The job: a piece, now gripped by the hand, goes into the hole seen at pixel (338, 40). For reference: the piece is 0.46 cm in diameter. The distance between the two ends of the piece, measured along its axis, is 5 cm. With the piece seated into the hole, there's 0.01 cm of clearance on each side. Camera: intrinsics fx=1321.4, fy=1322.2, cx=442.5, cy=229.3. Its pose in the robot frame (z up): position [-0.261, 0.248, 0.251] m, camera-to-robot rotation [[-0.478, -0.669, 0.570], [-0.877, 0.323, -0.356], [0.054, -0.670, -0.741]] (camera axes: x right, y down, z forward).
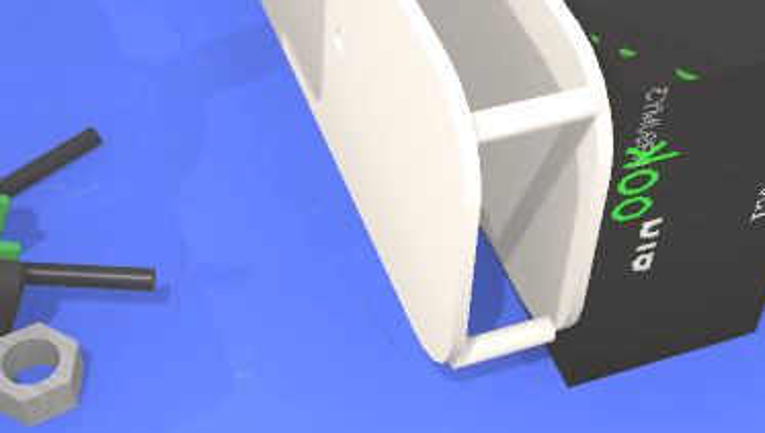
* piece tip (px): (153, 279)
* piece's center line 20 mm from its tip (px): (50, 274)
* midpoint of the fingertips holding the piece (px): (4, 260)
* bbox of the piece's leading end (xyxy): [151, 268, 155, 291]
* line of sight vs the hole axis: 76°
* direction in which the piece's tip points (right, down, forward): [1.00, 0.05, 0.04]
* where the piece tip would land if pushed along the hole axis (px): (370, 225)

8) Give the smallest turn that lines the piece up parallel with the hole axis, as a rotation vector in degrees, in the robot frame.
[-1, 0, 22]

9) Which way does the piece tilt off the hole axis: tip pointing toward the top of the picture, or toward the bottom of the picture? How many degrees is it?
down, 16°

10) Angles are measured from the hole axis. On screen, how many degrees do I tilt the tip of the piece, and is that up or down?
16°, up

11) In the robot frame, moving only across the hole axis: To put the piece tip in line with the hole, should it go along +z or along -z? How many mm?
+z, 33 mm

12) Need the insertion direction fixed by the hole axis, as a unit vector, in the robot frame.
[-0.13, -0.99, 0.00]

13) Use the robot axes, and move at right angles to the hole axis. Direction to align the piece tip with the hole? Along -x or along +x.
+x

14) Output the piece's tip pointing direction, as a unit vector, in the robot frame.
[-0.49, -0.87, -0.01]

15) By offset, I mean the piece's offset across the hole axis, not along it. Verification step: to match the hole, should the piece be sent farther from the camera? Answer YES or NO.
NO

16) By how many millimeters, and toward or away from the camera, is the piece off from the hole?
9 mm away from the camera.

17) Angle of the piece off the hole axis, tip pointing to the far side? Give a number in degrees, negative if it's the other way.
-15

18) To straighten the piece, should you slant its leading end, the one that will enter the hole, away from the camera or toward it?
away

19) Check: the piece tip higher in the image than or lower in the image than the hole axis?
lower
